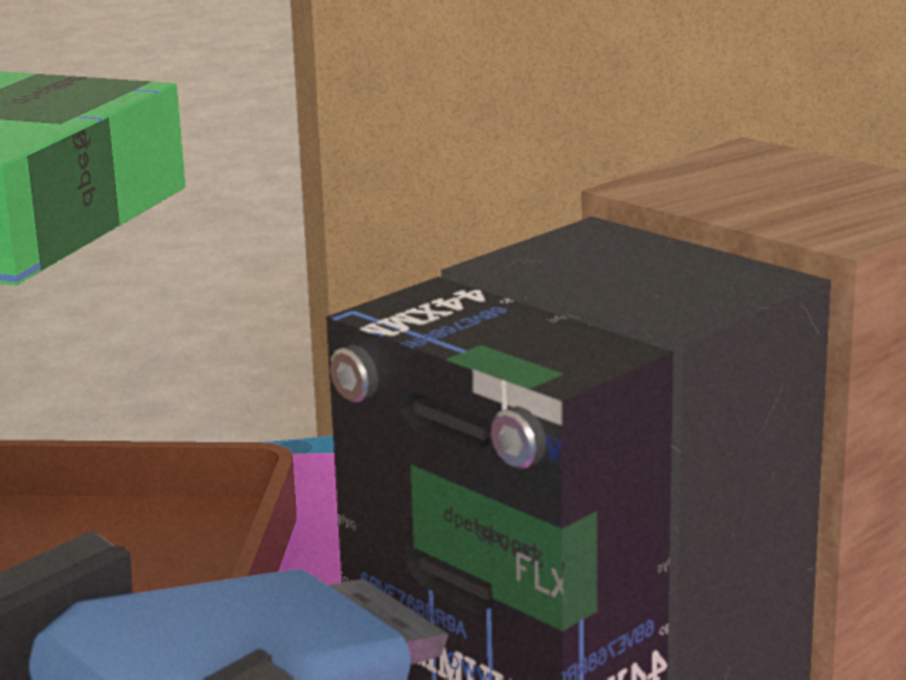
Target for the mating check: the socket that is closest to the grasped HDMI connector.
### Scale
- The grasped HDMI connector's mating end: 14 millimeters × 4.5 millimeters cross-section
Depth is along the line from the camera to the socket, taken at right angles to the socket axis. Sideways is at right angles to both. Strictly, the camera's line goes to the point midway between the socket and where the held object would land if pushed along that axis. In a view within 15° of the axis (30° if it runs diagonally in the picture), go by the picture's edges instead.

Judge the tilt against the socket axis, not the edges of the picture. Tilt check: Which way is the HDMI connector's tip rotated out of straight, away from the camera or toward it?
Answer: The tip is rotated 12° away from the camera.

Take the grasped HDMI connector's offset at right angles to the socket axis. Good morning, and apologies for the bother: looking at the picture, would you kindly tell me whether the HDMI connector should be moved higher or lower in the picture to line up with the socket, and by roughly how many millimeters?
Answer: Higher, by 1.8 mm

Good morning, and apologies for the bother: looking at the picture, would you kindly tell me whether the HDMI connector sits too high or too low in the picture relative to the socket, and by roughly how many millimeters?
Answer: Too low, by 1.8 mm

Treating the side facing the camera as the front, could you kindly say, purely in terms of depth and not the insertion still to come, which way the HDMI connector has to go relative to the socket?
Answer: Toward the front

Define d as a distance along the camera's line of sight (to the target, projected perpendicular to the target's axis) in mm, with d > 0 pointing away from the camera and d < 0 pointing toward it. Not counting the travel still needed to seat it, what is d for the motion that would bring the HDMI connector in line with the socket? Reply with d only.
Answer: -1.6

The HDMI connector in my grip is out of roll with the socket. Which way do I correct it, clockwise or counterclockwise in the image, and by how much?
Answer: Counterclockwise, by 7°.

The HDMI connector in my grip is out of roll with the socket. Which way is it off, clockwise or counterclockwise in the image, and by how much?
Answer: Clockwise, by 7°.

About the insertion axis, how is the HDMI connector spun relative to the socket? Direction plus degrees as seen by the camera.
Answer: CW 7°

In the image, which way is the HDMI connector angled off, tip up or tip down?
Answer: Tip down

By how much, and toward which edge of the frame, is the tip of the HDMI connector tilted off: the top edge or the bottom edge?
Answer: 11° toward the bottom edge
